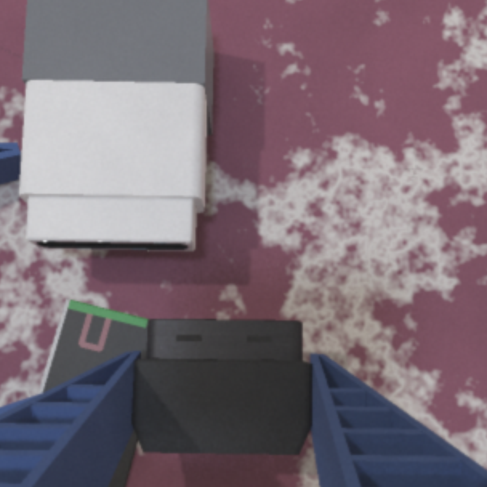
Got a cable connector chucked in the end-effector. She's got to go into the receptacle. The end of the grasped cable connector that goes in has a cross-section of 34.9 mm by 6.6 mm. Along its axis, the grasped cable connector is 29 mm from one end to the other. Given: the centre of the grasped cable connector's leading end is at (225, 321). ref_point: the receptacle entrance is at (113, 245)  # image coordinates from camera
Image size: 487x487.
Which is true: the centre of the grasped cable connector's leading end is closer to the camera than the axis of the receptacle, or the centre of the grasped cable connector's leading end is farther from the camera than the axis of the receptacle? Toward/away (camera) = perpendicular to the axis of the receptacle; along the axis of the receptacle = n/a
Closer
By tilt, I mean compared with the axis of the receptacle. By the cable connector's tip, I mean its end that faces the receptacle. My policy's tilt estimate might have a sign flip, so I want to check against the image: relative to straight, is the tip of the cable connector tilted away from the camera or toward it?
The tip is tilted away from the camera.
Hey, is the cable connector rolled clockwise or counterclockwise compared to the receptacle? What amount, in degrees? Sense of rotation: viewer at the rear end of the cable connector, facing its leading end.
Counterclockwise, 1°
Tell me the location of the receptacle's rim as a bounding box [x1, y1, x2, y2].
[32, 240, 189, 250]
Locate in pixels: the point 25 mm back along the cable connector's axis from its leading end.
(222, 434)
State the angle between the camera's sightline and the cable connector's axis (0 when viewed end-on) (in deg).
81°
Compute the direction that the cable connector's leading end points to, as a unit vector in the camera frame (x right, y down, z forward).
[0.01, -0.99, 0.17]
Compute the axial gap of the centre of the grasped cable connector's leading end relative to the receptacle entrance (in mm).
17.8 mm
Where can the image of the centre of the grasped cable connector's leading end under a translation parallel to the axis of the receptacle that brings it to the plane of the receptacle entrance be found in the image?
(226, 244)
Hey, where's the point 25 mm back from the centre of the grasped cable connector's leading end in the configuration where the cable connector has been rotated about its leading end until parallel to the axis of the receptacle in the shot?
(223, 434)
